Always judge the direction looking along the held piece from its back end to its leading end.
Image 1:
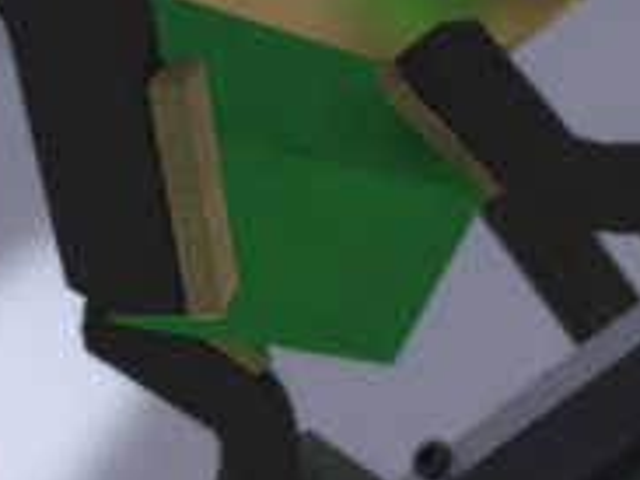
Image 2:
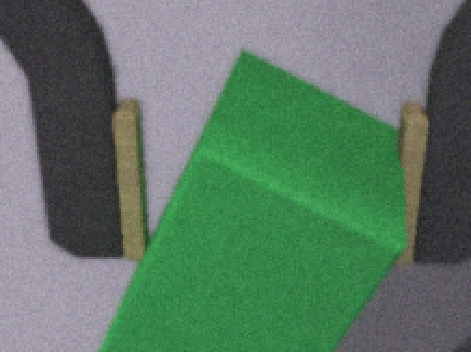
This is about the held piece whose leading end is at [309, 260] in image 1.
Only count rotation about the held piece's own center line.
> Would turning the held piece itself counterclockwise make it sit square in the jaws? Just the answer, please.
Yes
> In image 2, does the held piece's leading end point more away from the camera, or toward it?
Away
